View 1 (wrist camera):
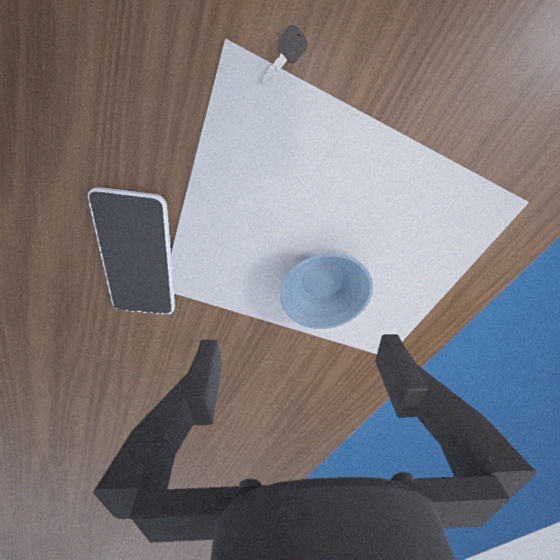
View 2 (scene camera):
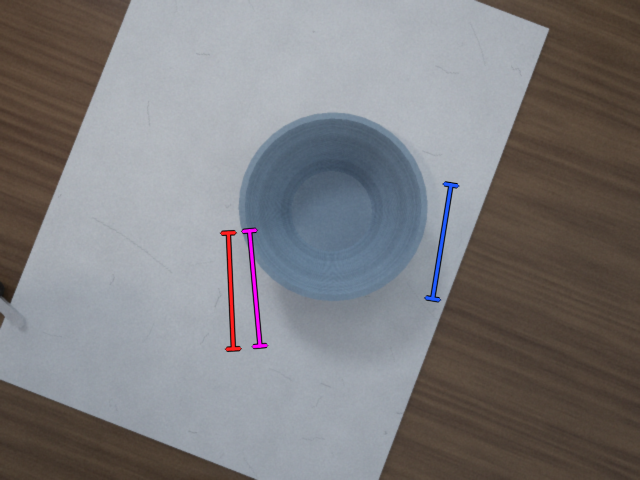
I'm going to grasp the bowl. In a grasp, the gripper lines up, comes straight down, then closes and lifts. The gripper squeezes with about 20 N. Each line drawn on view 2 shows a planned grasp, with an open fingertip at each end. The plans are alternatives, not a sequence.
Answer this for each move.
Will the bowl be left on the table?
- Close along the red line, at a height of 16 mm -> Yes.
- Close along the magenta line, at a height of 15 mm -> Yes.
